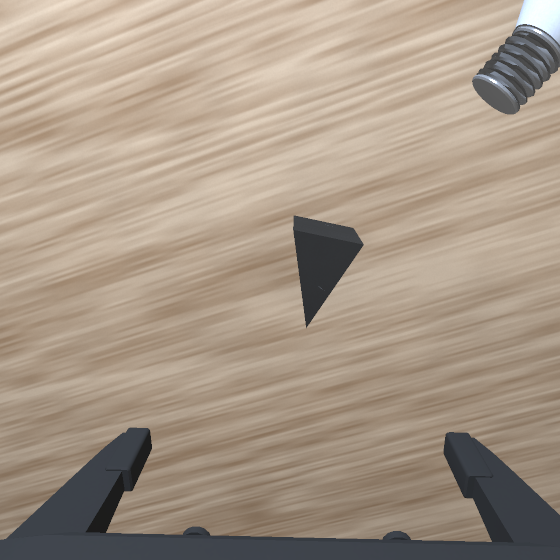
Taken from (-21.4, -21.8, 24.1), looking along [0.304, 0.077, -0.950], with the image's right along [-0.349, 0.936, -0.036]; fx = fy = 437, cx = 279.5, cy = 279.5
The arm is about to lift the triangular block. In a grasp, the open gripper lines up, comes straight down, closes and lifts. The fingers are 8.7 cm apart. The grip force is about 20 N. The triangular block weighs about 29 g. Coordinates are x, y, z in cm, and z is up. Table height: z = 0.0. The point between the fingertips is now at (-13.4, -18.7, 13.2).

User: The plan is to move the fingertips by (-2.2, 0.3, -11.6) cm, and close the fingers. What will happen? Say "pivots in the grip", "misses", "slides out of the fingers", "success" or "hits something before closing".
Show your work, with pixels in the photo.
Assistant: Open fingertips: (234, 267) and (396, 267)
Their height above the table: 1.6 cm
Way in: clear.
The fingers overlap it by 2.4 cm from their tips.
Width at the pads: 1.9 cm
Once gripped, the pads press on it about 20° from head-on.
Weight: about 29 g
Center of mass: (318, 258), 0.6 cm horizontally from the middle of where it's gripped
The pads can hold that.
Answer: success

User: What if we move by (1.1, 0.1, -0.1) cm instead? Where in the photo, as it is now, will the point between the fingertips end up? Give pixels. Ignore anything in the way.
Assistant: (284, 467)

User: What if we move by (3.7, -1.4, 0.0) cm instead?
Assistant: (213, 516)
